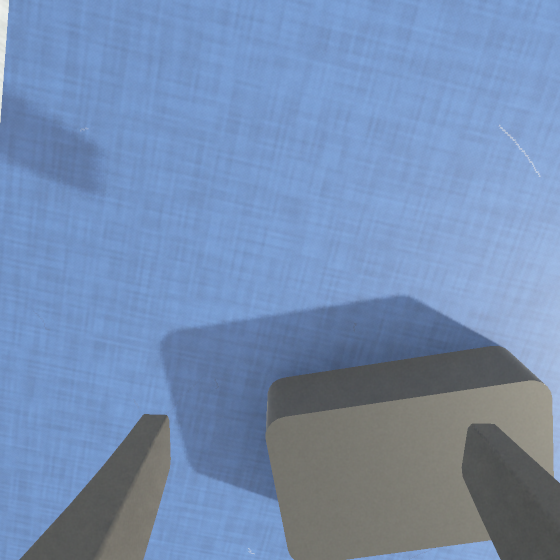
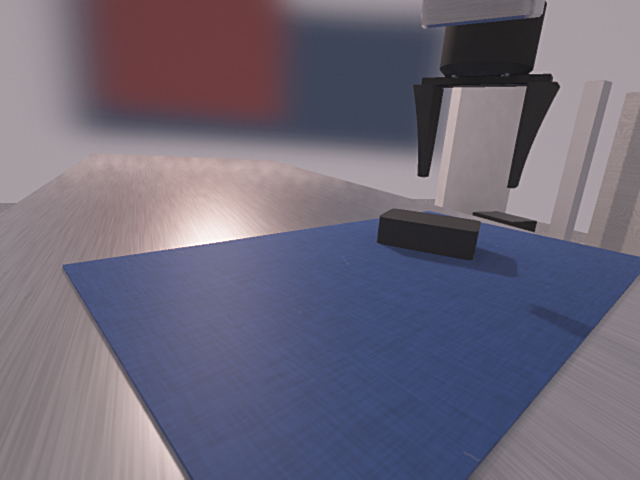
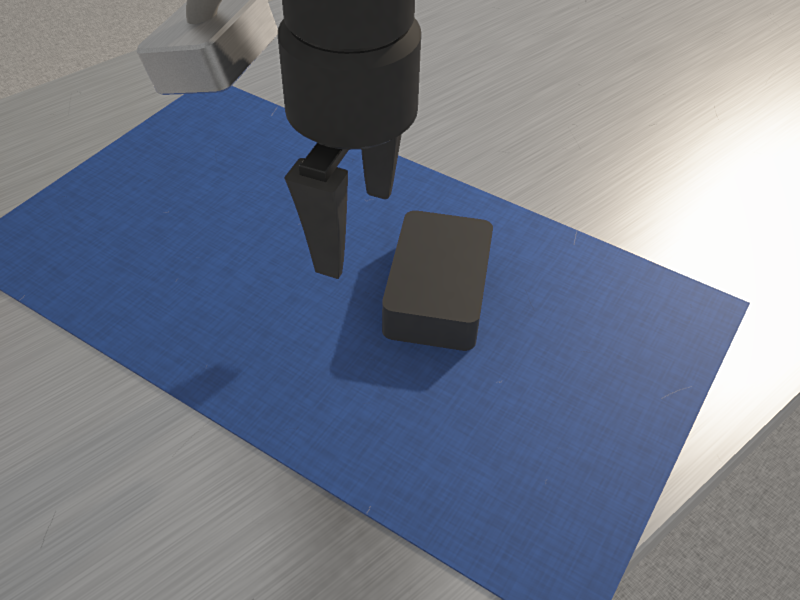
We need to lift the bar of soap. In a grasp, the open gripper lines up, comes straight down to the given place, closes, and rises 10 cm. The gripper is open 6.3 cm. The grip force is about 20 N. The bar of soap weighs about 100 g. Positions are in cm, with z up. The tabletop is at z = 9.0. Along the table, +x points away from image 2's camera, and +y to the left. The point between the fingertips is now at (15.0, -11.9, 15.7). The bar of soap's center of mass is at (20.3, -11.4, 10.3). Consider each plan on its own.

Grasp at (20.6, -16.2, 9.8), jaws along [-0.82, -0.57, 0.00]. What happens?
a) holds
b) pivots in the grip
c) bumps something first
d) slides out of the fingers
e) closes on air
d

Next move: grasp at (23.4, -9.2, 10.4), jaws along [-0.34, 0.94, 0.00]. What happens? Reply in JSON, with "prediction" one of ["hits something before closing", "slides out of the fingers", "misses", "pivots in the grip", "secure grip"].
{"prediction": "slides out of the fingers"}

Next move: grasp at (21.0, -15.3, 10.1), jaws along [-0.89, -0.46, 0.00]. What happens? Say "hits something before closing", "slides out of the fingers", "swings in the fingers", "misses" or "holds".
slides out of the fingers

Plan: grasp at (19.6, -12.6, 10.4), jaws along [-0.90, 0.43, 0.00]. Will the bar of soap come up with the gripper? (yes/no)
yes

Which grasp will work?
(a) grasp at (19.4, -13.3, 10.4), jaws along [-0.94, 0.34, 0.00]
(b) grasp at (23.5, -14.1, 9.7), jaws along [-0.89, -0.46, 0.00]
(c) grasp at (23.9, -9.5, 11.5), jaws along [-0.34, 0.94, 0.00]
(a)
